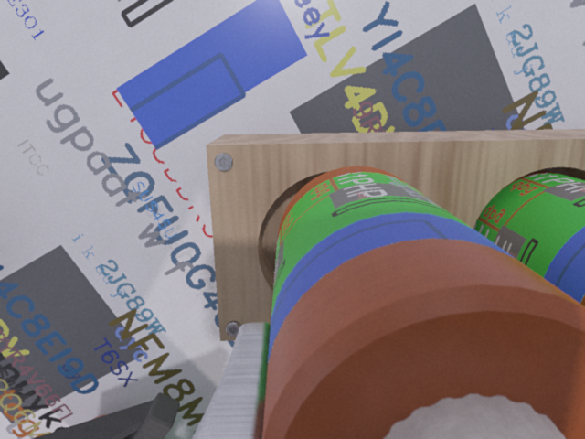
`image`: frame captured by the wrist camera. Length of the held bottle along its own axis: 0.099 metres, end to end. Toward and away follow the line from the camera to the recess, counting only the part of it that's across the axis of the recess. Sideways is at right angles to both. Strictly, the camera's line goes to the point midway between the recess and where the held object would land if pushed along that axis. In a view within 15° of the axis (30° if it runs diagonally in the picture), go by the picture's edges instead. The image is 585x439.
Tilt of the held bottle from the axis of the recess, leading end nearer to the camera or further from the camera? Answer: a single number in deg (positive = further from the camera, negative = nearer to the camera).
0

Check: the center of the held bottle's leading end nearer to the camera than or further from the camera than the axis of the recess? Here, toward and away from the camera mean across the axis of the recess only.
Nearer

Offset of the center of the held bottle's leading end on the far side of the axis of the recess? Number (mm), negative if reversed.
-4.7

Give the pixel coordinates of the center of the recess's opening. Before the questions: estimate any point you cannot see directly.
(337,249)

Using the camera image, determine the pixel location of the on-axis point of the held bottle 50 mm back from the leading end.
(390,320)

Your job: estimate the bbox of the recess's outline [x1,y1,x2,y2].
[258, 171, 415, 319]

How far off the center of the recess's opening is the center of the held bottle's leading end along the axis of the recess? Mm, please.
10.3 mm

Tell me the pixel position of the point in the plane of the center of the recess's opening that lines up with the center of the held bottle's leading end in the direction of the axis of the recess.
(348,231)
